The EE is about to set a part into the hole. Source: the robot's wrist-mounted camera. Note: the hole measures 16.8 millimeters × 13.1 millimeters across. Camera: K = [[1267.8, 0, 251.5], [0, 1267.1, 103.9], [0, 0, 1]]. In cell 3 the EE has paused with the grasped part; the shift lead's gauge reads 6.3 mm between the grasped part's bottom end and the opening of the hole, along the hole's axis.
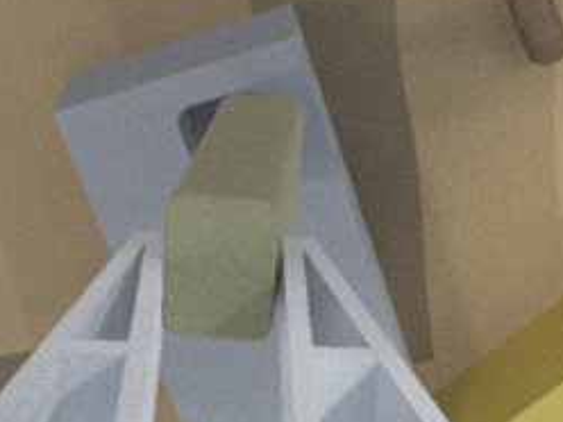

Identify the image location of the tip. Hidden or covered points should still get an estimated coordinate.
(260, 147)
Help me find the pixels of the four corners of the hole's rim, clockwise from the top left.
(172, 111), (255, 85), (290, 184), (209, 209)
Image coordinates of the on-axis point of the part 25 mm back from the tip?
(244, 194)
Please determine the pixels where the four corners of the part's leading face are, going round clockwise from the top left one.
(222, 92), (304, 97), (298, 202), (218, 196)
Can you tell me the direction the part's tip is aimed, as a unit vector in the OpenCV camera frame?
[0.09, -0.20, 0.98]
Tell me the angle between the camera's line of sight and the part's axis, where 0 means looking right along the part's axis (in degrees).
14.4
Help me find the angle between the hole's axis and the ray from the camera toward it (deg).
22.2
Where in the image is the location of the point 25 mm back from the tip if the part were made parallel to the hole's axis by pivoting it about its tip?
(261, 222)
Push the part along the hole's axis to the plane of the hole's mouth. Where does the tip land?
(260, 131)
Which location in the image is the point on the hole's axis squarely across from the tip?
(231, 164)
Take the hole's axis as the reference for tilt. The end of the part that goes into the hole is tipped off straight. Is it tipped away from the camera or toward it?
away
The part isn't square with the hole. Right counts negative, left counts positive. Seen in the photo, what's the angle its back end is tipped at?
5.1°
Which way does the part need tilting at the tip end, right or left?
Left
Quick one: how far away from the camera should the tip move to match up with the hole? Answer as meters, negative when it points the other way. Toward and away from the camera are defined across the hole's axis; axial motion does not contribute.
0.003
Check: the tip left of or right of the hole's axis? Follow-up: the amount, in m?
0.004 m right
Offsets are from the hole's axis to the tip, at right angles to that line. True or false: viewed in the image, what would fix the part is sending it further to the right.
False
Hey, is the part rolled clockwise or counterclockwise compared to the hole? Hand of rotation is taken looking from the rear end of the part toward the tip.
Clockwise
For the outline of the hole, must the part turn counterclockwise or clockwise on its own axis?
Counterclockwise
